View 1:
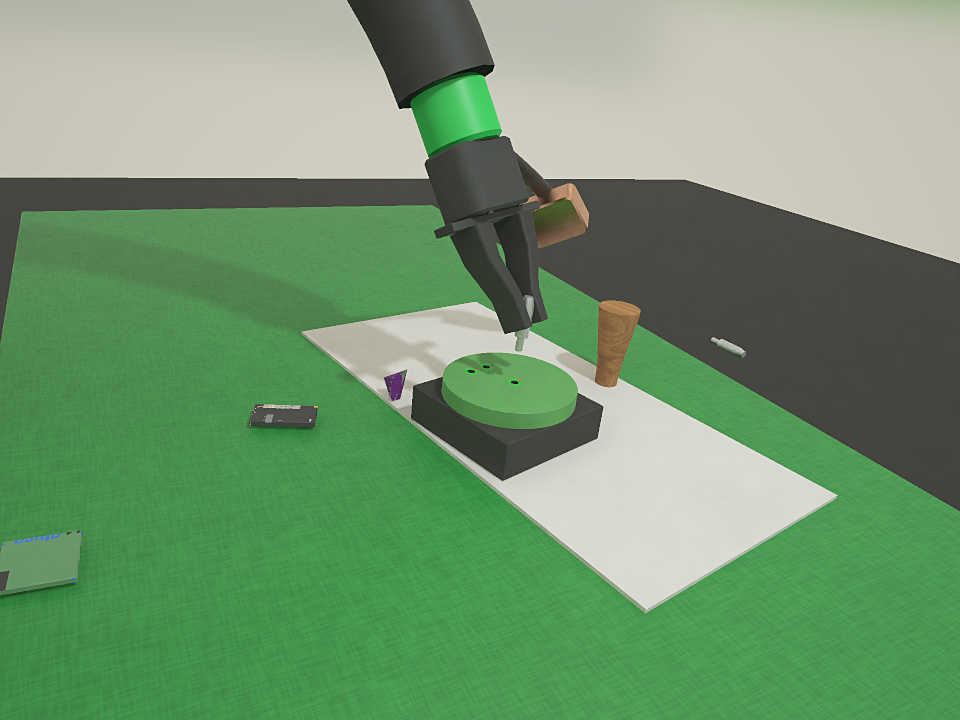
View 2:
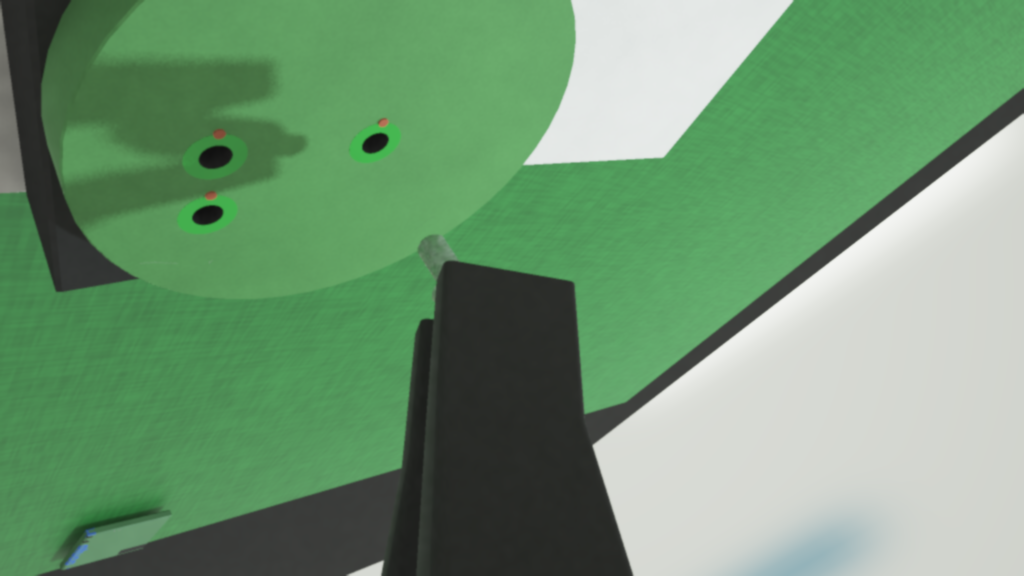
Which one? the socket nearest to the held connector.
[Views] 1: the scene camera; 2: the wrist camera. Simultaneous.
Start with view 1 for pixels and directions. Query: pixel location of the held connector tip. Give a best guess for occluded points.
(518, 350)
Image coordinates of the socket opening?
(514, 382)
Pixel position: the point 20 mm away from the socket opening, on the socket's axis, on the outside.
(517, 357)
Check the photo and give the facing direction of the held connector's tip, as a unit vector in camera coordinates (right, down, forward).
[-0.17, 0.93, 0.33]
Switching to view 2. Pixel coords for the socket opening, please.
(375, 143)
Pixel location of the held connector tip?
(428, 242)
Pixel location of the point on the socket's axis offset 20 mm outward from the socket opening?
(418, 219)
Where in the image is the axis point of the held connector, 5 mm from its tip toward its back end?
(441, 261)
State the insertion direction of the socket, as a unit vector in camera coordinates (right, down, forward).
[-0.48, -0.79, 0.38]
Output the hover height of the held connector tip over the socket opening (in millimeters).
25
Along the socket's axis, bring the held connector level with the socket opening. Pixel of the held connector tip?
(372, 143)
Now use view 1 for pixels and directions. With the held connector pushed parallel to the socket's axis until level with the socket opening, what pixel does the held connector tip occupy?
(514, 382)
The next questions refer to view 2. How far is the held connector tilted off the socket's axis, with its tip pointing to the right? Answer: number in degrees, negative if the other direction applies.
-3
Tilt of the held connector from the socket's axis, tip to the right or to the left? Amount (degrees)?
3° left
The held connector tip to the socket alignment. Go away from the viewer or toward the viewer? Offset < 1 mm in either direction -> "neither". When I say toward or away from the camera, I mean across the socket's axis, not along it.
neither
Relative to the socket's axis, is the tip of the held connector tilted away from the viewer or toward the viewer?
Away
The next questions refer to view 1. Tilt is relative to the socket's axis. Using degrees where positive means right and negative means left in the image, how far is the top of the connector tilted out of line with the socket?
4°
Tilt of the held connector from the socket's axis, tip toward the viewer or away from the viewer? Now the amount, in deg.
5° toward
